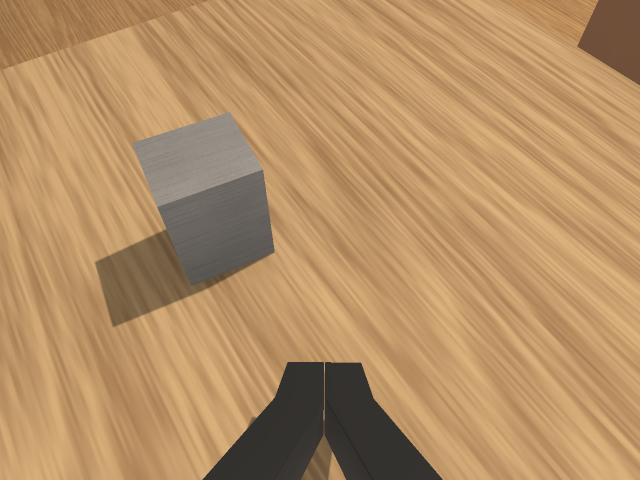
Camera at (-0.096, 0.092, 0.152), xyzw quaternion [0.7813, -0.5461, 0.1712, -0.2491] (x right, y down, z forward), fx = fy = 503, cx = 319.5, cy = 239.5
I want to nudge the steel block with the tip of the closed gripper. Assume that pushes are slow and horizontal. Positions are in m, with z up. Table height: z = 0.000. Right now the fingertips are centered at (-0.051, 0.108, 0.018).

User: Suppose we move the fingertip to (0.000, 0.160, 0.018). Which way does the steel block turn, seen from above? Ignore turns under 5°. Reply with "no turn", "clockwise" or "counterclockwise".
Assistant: counterclockwise

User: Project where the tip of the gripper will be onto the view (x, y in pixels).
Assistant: (232, 196)

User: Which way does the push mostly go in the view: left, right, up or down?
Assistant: up

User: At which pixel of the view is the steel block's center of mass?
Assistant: (209, 202)

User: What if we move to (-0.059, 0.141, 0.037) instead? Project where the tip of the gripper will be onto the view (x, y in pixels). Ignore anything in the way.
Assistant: (186, 338)
